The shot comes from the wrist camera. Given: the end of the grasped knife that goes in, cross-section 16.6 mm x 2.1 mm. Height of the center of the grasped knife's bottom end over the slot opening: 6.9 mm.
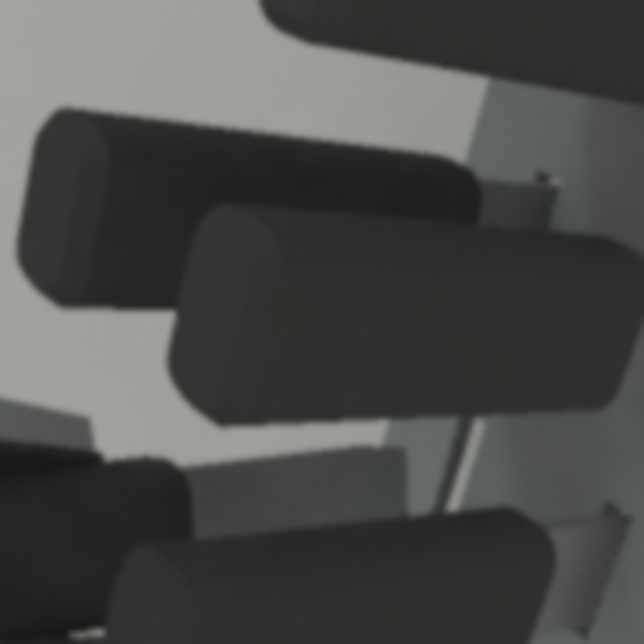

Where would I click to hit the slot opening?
(454, 475)
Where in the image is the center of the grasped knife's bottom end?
(405, 496)
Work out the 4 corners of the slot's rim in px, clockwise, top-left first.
(462, 410), (483, 423), (446, 539), (426, 525)
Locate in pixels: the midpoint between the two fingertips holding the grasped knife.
(67, 557)
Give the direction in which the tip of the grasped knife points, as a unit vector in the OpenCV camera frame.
[0.71, -0.14, 0.69]
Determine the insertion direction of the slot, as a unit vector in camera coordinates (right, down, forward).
[0.69, -0.10, 0.71]
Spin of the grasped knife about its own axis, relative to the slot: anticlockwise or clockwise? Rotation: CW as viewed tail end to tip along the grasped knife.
Anticlockwise
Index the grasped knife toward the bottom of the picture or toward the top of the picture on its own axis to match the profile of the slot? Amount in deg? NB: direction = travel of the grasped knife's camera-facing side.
23° down
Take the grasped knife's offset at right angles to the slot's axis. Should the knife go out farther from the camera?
No
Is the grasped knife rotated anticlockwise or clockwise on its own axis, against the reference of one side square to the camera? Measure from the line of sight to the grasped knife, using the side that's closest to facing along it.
Clockwise
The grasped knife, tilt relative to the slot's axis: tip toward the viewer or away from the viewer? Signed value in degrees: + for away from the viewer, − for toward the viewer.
-1
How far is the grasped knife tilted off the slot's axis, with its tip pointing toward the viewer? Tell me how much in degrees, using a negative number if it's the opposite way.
+1
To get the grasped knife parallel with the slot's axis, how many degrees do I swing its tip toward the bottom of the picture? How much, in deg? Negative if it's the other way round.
+2
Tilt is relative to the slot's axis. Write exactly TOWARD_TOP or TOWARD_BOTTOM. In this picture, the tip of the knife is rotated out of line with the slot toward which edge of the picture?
TOWARD_TOP
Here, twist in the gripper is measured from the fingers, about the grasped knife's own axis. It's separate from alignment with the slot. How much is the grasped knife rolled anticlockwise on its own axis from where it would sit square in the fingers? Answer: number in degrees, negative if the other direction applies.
-15
